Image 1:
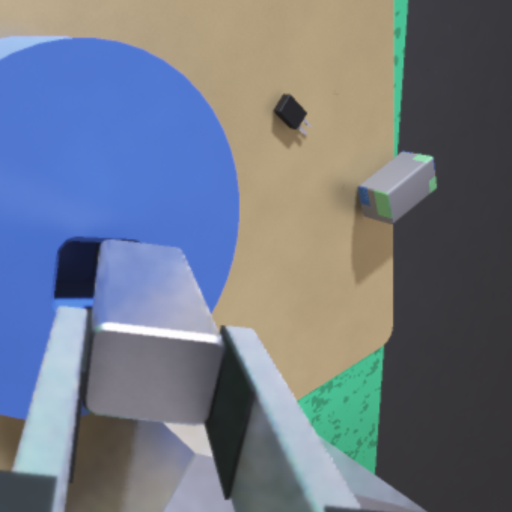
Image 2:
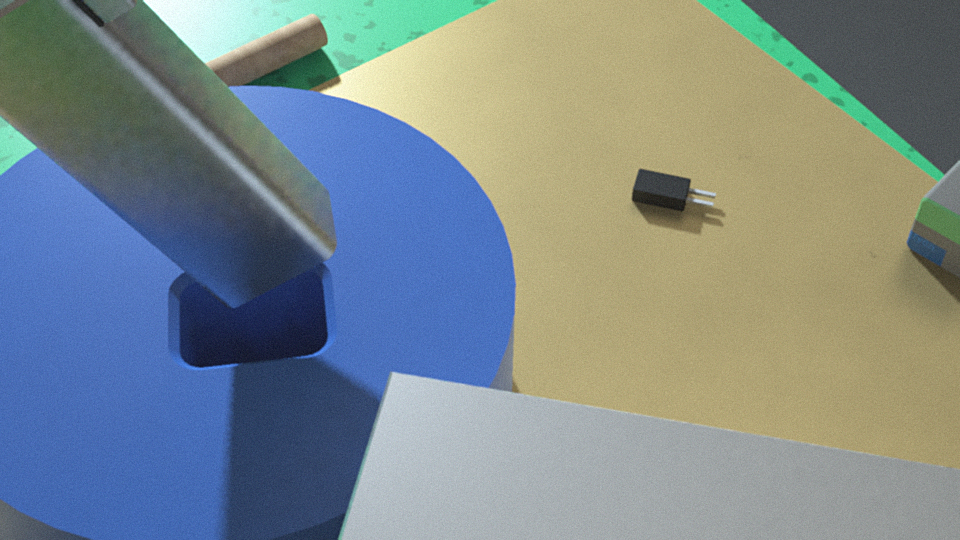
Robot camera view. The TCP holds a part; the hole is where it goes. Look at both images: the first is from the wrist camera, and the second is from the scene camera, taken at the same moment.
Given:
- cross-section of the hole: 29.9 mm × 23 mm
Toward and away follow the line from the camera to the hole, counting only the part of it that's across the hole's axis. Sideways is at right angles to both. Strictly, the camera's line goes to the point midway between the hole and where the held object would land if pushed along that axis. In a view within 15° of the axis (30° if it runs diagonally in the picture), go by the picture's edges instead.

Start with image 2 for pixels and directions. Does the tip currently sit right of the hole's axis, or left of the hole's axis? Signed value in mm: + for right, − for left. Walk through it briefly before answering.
Tip at (278, 249), hole at (251, 311)
Gap along the axis ≈ 12.1 mm
Pushed straight in, it lands at (285, 287)
Its miss has a component of 36.8 px right
Scale that way ≈ 4.91 px/mm
Offset = 36.8 / 4.91 = 7.5 mm
So: 7.5
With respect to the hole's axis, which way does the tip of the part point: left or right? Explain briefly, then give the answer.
Tip at (278, 249)
50 mm back along its center line: (116, 97)
If it were straight, that would be at (248, 59)
The difference has a component of 138.2 px left
At about 5.81 px/mm, that's 138.2 / 5.81 = 23.8 mm
Its tail end leans asin(23.8 / 50) = 28° that way, so its tip points right
So: right
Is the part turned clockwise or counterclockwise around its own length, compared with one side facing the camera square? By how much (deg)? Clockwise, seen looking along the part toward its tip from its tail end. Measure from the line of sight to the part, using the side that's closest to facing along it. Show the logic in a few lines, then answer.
Across its tip, its midline runs from (227, 276) to (331, 220)
Square to the camera, that would run from (234, 295) to (322, 203)
So it's rolled about 28° clockwise
So: clockwise, 28 degrees
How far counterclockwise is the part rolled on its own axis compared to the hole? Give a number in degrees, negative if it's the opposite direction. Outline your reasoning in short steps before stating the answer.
Across its tip, its midline runs from (227, 276) to (331, 220)
Matched to the hole, that would run from (226, 274) to (332, 222)
So it's rolled about 2° counterclockwise
So: 2
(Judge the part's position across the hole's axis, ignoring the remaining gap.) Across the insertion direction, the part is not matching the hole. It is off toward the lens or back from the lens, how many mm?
Back from the lens, 4.8 mm.
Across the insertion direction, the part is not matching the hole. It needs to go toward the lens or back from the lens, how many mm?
Toward the lens, 4.8 mm.
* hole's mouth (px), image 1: (99, 278)
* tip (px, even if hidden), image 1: (138, 273)
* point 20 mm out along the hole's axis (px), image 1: (128, 298)
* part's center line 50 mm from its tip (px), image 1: (145, 326)
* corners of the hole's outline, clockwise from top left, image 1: (63, 242), (143, 245), (131, 309), (54, 310)
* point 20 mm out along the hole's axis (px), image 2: (239, 246)
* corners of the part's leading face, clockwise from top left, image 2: (224, 243), (326, 188), (337, 254), (230, 310)
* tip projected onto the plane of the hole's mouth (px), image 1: (120, 262)
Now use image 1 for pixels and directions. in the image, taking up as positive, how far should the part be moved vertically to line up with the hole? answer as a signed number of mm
-8.0 mm
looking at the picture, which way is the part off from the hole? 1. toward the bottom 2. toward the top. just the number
2
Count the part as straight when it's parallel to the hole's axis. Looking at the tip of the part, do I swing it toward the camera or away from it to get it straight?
Toward
